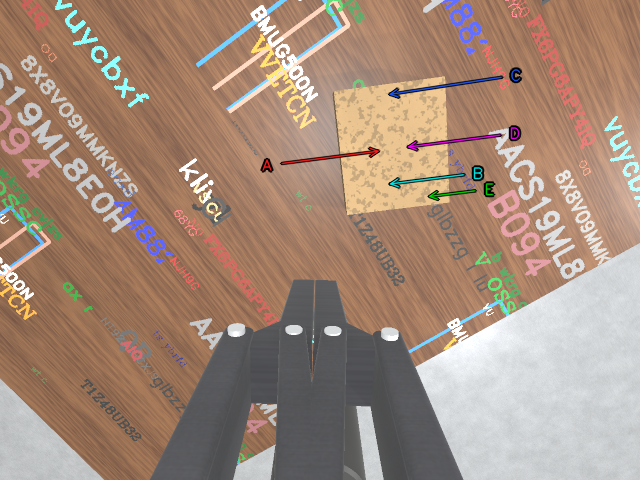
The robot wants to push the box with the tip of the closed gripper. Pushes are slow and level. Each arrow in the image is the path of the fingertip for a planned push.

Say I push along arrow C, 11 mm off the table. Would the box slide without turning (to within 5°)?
No.

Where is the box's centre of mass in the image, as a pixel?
(390, 147)
